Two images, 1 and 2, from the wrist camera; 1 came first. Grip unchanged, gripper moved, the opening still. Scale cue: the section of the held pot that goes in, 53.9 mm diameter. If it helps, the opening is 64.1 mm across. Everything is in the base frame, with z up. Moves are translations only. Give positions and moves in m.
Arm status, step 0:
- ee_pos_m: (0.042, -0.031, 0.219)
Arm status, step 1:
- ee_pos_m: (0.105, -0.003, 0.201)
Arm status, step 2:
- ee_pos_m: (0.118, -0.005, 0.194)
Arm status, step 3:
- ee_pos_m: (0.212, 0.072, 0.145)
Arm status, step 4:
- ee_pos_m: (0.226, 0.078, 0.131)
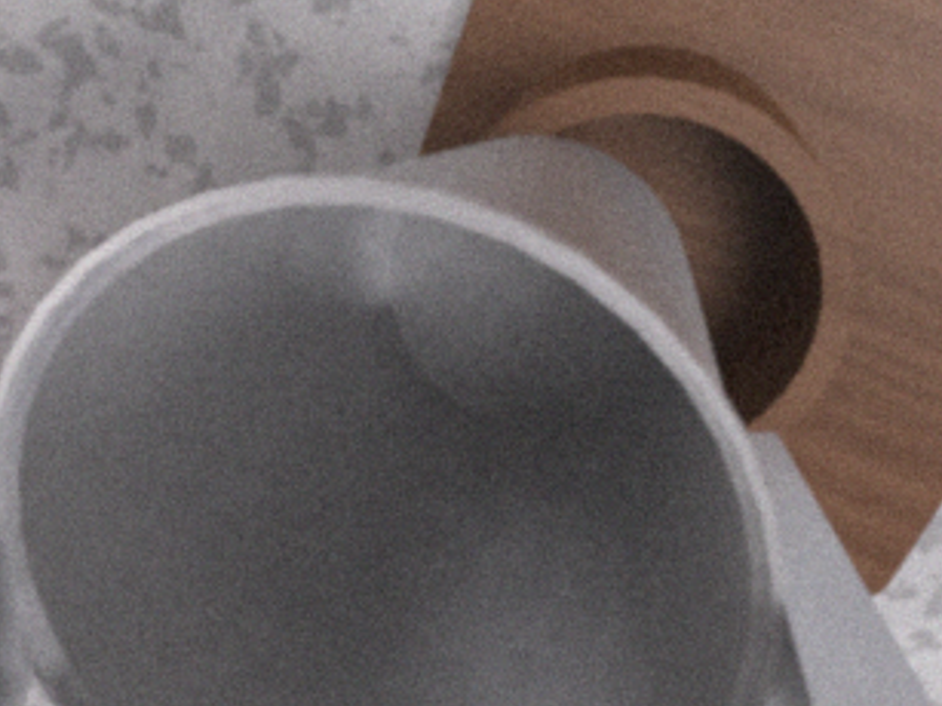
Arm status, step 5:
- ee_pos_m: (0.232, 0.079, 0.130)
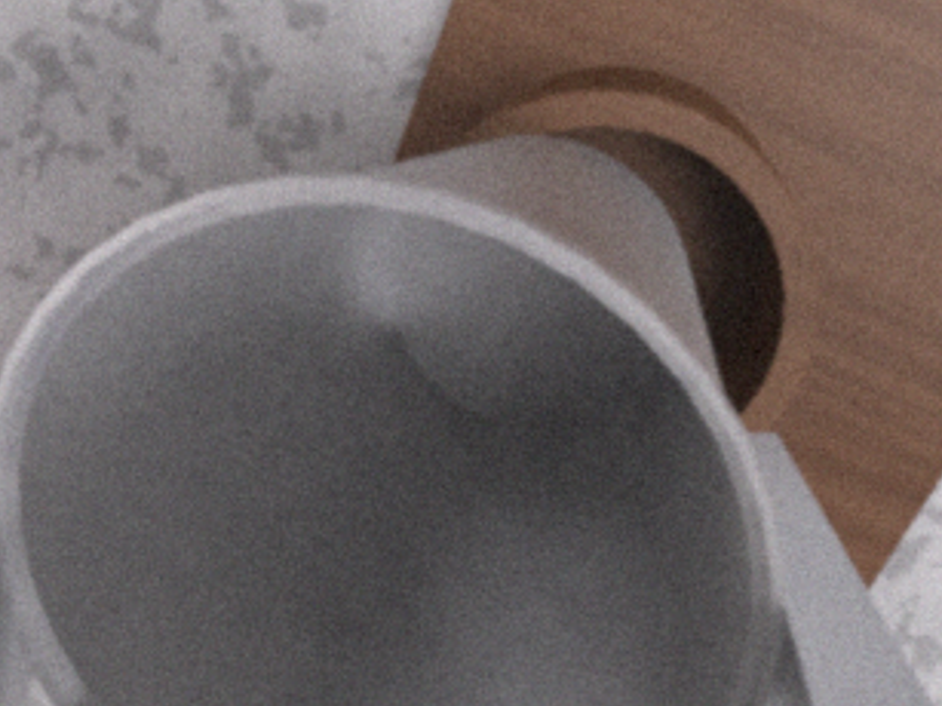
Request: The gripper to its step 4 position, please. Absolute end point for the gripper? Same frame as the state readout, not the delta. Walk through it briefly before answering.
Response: Now at (0.232, 0.079, 0.130)
Move by (-0.006, -0.001, 0.001)
x: 0.232 - 0.006 = 0.226
y: 0.079 - 0.001 = 0.078
z: 0.130 + 0.001 = 0.131
Final answer: (0.226, 0.078, 0.131)
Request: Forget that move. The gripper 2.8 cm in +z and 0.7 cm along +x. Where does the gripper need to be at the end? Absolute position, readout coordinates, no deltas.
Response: (0.239, 0.079, 0.158)
